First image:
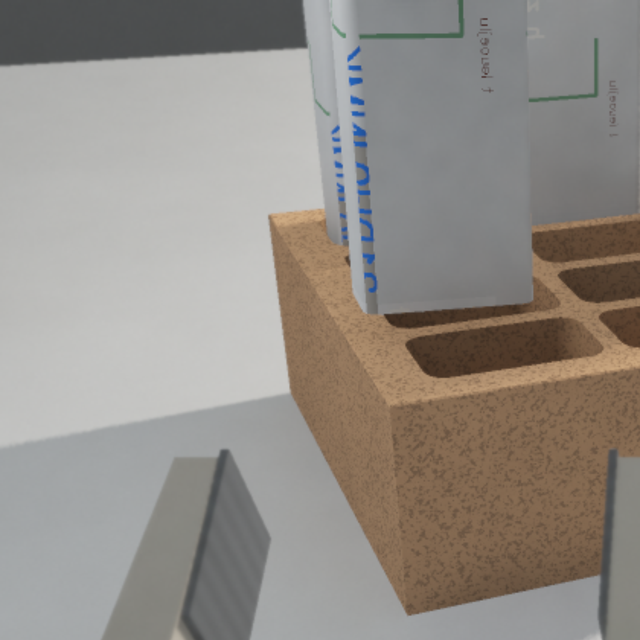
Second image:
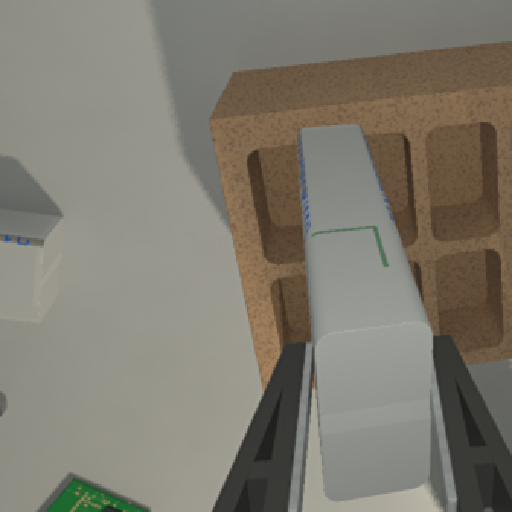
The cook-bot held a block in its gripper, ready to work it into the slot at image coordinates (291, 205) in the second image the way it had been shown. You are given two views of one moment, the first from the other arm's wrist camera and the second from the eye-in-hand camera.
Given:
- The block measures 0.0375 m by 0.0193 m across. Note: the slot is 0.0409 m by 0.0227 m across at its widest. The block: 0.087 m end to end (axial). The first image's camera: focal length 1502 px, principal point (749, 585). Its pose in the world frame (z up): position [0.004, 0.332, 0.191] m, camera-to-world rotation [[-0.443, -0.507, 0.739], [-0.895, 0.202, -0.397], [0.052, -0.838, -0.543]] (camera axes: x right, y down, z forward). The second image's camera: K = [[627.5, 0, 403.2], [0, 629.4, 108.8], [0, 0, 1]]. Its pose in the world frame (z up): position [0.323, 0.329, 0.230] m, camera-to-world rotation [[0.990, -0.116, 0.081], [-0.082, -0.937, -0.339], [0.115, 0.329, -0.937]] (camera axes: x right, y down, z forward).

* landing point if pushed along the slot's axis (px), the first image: (445, 328)
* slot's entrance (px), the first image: (505, 346)
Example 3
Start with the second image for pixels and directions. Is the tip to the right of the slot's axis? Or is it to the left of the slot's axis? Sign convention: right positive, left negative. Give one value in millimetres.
12.0
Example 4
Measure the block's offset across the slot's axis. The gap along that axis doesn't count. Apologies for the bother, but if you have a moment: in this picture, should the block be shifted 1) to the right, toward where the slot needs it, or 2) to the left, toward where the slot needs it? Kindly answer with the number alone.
2
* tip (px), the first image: (443, 295)
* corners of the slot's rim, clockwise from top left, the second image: (244, 150), (319, 141), (335, 257), (265, 266)
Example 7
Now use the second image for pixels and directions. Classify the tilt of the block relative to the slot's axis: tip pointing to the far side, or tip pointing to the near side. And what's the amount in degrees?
1.1° to the near side
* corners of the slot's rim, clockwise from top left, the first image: (400, 339), (573, 315), (610, 353), (429, 380)
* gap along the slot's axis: 7.7 mm
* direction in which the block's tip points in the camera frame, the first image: [-0.05, 0.88, 0.47]
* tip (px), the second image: (332, 184)
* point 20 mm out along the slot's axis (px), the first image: (501, 259)
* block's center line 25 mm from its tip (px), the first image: (437, 183)
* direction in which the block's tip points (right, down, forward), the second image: [-0.19, -0.35, 0.92]
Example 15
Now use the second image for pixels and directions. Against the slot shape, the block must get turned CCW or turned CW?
CCW
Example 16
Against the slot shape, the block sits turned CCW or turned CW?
CW
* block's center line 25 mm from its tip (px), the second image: (341, 227)
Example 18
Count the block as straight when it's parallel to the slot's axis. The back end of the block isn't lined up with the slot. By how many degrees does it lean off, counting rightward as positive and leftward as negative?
+4.5°
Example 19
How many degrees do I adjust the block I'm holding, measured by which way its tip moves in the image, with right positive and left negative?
4.5°
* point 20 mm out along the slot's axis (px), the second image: (288, 239)
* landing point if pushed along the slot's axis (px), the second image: (332, 173)
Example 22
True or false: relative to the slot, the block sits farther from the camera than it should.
False
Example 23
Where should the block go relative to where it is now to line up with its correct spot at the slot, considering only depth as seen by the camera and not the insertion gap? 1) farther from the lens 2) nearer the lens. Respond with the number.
1
